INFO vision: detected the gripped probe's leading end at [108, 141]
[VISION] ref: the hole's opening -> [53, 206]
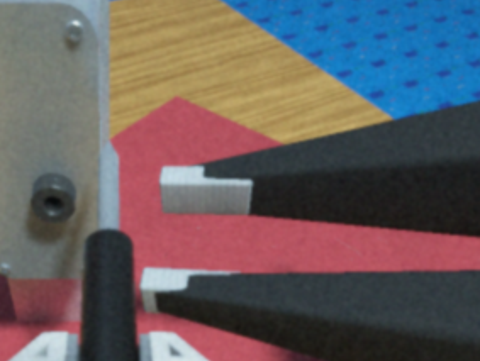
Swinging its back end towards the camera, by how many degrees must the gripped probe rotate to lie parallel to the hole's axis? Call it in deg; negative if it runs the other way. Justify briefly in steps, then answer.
If it were straight, the gripped probe would be seen about 31° from end-on
It's seen about 31° from end-on
Its back end leans 31 - 31 = 0°
Final answer: 0
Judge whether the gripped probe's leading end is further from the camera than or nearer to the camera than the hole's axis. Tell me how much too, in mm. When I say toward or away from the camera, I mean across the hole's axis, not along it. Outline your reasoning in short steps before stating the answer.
Leading end at [108, 141], hole at [53, 206]
Gap along the axis ≈ 2.5 mm
Pushed straight in, it lands at [108, 136]
Its miss has a component of 73.8 px nearer to the camera
Scale that way ≈ 3.17 px/mm
Offset = 73.8 / 3.17 = 23.3 mm
Final answer: 23.3 mm nearer
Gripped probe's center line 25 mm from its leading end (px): [108, 203]
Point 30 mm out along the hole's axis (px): [46, 278]
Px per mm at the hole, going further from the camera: 2.8
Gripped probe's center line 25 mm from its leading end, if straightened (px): [108, 203]
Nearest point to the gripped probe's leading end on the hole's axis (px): [52, 211]
